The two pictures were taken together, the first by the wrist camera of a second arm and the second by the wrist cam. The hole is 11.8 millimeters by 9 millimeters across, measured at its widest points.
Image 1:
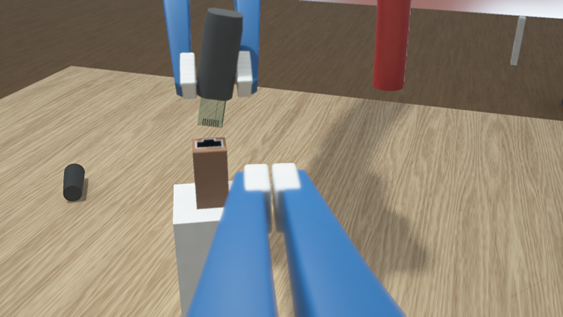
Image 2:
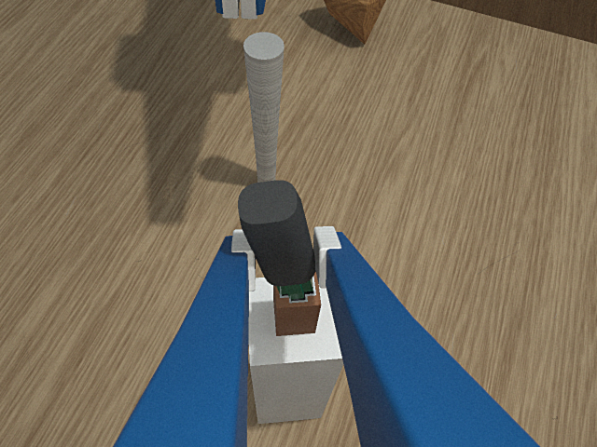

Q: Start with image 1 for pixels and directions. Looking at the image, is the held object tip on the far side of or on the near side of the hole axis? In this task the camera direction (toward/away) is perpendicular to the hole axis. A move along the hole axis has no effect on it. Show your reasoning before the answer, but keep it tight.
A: Image 1: tip at (209, 124), hole at (209, 144)
Image 2: tip at (296, 284), hole at (296, 286)
Let g be the gap along the axis, d the offset away from image 1's camera, and s the offset to the right in image 1
s ≈ 0.9 mm
In image 1 it looks 9.5 mm out along the axis: 0.91 g + 0.42 d = 9.5
In image 2 it looks 0.6 mm out along the axis: 0.41 g - 0.9 d - 0.15 s = 0.6
Solving: g = 8.9 mm, d = 3.3 mm
Final answer: far side
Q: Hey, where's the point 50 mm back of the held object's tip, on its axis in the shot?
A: (224, 20)
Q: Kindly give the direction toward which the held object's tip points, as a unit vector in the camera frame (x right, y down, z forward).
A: [-0.18, 0.89, 0.42]
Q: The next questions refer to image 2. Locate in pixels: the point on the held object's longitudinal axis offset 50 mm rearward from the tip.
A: (269, 209)
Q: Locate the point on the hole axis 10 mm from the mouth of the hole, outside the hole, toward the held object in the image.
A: (298, 274)
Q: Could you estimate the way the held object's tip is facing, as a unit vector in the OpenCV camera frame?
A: [0.14, 0.50, 0.85]
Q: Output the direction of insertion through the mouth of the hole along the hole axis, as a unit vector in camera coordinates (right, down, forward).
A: [-0.04, 0.52, 0.86]
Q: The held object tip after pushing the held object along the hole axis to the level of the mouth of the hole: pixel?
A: (295, 294)
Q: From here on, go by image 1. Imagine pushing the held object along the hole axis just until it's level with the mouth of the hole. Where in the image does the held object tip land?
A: (210, 141)
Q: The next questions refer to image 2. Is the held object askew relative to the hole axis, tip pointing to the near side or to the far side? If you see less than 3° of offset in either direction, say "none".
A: none
